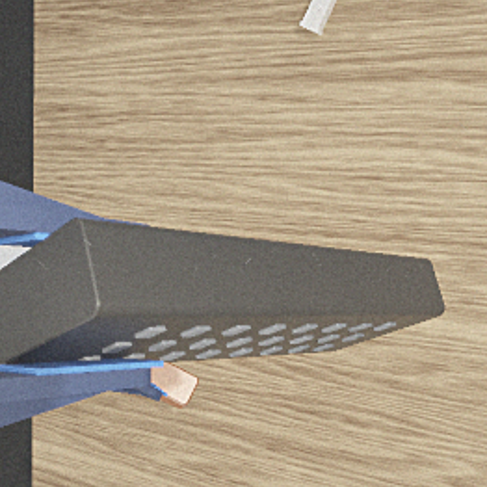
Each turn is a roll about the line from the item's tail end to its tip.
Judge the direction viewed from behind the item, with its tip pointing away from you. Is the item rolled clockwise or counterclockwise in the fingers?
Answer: counterclockwise

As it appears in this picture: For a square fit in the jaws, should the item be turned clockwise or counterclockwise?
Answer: clockwise
